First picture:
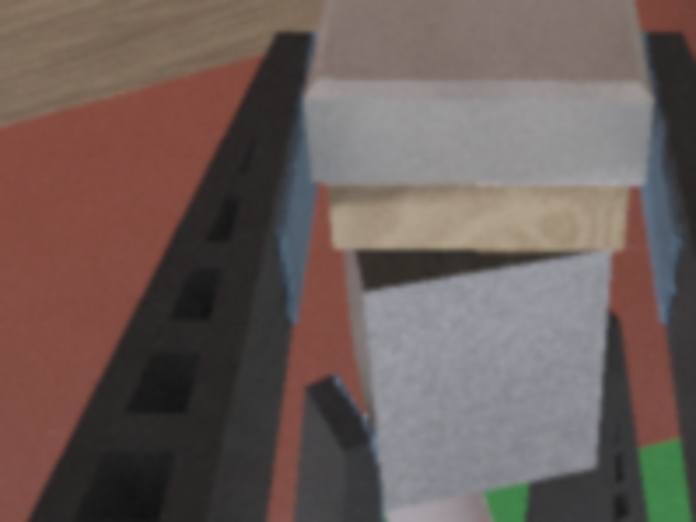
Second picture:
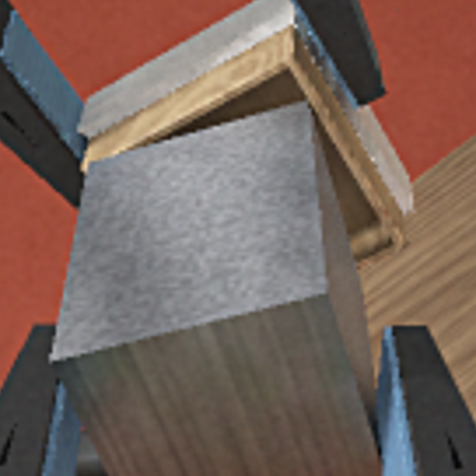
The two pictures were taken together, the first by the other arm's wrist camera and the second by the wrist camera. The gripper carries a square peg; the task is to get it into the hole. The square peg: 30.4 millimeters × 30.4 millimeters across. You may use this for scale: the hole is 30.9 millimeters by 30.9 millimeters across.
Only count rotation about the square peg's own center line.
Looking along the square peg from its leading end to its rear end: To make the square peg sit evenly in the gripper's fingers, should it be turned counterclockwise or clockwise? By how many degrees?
counterclockwise, 17°

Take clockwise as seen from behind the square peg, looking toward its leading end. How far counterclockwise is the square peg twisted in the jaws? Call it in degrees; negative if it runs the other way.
17

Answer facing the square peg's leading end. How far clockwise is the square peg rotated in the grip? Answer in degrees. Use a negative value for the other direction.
17
